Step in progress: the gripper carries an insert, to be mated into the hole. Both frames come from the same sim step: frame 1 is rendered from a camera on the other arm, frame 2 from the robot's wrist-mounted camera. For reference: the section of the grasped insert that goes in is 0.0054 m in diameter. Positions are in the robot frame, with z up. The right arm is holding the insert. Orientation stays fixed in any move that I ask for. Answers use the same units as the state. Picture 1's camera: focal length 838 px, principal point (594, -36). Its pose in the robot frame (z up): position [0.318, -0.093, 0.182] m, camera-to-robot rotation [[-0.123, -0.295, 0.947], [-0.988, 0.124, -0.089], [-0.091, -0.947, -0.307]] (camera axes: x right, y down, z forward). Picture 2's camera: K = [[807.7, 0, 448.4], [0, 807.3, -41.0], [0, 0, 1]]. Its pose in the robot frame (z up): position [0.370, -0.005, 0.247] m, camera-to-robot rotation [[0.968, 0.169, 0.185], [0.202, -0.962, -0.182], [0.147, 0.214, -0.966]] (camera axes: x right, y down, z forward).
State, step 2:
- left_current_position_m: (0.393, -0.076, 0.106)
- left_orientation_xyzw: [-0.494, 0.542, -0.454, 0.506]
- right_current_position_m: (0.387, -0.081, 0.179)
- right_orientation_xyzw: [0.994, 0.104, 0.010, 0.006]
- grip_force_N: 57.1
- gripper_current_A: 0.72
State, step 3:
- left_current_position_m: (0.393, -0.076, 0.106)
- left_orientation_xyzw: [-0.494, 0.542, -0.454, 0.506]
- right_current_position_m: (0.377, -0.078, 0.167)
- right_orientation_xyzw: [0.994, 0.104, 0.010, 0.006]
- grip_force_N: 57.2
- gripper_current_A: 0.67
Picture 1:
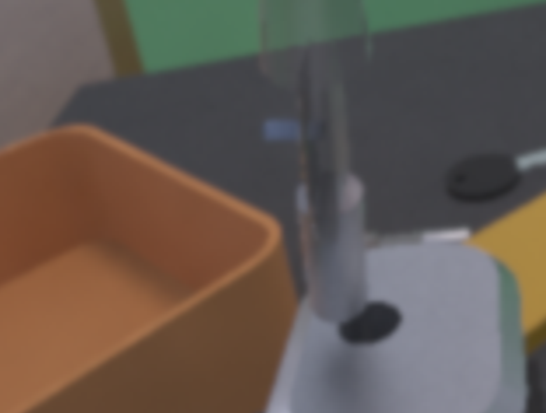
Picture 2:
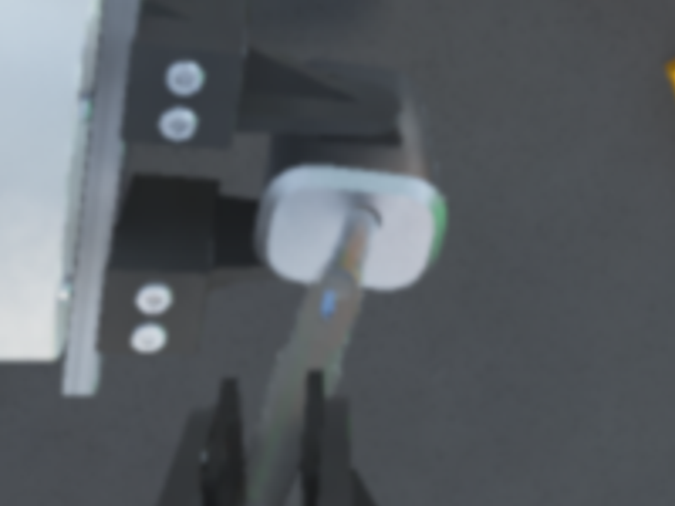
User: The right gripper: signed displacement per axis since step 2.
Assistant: (-0.010, 0.003, -0.012)

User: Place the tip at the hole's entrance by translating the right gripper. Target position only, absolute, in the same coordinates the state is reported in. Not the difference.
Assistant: (0.378, -0.080, 0.163)

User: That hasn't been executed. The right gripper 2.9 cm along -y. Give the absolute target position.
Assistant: (0.377, -0.107, 0.167)
